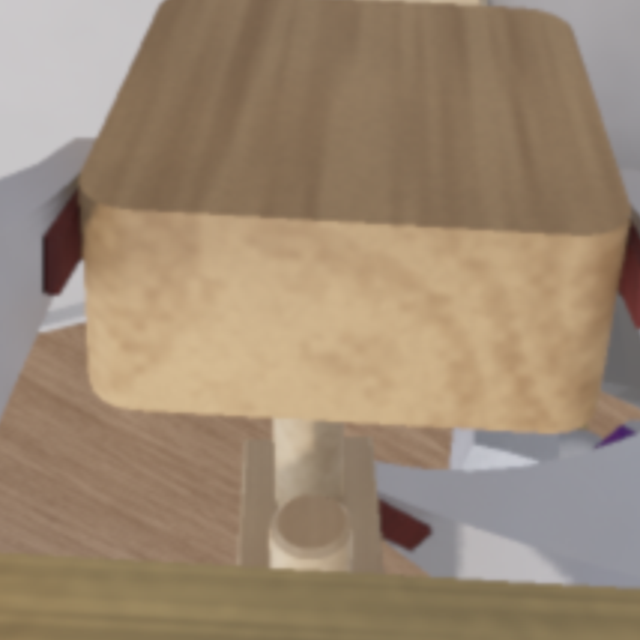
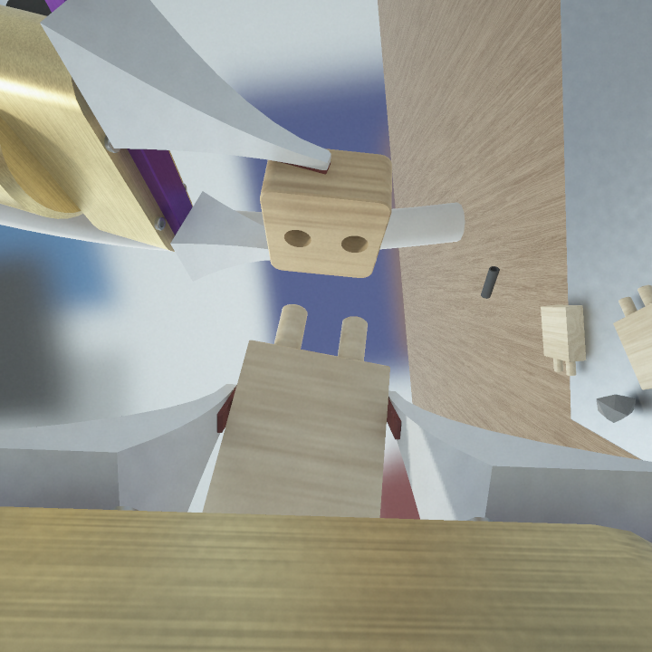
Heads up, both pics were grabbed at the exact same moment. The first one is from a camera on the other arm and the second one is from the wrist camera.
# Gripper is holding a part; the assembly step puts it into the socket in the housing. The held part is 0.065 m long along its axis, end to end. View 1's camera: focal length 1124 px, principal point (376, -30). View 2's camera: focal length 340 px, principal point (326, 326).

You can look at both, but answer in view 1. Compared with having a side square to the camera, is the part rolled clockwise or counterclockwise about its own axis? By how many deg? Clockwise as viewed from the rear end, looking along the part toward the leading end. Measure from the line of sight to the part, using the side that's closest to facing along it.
clockwise, 1 degree

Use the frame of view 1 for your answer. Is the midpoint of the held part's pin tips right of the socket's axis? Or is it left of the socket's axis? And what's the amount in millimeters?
left, 3.2 mm

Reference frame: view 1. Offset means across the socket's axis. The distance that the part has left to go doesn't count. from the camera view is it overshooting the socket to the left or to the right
to the left
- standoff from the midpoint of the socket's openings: 24.2 mm

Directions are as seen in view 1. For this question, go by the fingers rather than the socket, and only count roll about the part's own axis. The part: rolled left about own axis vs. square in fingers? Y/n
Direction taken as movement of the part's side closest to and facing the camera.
no
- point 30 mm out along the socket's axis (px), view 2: (317, 328)
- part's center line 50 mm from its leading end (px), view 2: (293, 503)

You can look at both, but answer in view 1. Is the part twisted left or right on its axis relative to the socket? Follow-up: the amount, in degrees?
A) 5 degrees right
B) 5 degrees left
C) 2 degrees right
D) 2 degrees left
A

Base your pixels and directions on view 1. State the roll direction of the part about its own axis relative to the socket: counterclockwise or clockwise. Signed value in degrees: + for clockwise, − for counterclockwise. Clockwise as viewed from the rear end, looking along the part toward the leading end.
5
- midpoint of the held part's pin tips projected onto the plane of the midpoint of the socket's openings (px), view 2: (331, 248)
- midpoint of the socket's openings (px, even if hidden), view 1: (355, 261)
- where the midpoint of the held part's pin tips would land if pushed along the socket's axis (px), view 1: (319, 245)
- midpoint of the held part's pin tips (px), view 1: (310, 448)
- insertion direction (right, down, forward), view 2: [0.08, -0.91, 0.40]

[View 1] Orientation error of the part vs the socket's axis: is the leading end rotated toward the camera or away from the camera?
away

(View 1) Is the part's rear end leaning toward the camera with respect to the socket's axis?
yes
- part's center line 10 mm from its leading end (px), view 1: (310, 528)
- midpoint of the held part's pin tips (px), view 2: (325, 315)
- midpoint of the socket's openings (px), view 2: (326, 241)
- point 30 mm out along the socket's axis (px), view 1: (339, 509)

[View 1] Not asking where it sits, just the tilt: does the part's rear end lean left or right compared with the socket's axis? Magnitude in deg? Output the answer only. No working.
right, 2 degrees

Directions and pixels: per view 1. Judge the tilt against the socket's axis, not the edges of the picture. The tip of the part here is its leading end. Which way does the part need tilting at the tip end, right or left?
Right
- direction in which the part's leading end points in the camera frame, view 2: [0.15, -0.89, 0.44]

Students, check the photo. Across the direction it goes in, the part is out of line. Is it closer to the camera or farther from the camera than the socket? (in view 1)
Farther

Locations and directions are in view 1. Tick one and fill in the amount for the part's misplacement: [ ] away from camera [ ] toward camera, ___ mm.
Away from camera, 2.0 mm
